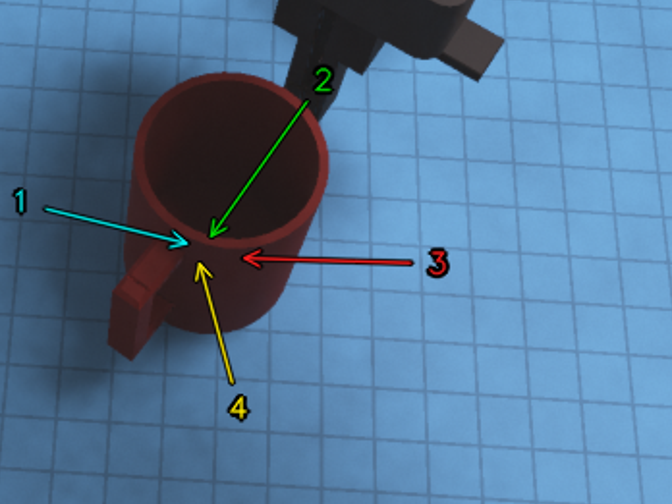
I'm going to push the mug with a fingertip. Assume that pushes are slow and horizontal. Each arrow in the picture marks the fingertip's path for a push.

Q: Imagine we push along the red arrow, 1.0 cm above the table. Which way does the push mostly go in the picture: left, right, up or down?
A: left

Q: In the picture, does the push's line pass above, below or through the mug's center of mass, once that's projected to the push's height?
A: Through it

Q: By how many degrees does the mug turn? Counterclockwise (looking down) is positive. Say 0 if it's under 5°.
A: 0
